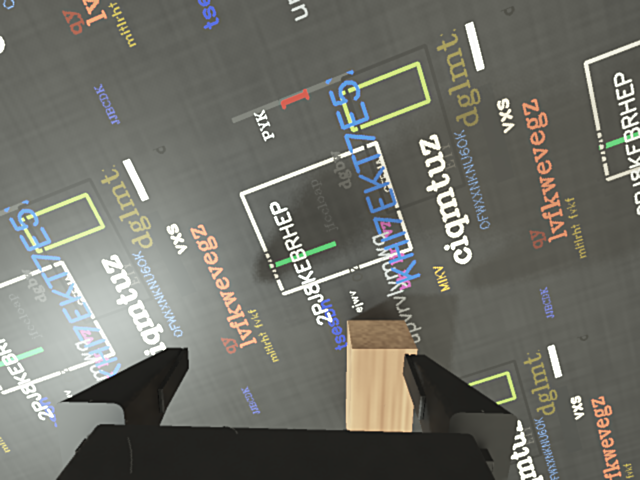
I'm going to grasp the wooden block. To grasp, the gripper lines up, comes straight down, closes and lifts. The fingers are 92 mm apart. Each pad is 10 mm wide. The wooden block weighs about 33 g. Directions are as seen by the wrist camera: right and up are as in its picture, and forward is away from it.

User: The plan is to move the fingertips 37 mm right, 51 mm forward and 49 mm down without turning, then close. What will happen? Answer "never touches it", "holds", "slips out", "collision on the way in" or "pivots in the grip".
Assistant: holds

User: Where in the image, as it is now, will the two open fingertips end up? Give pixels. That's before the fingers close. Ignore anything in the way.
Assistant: (285, 419) and (451, 423)

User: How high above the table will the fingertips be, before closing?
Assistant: 7 mm
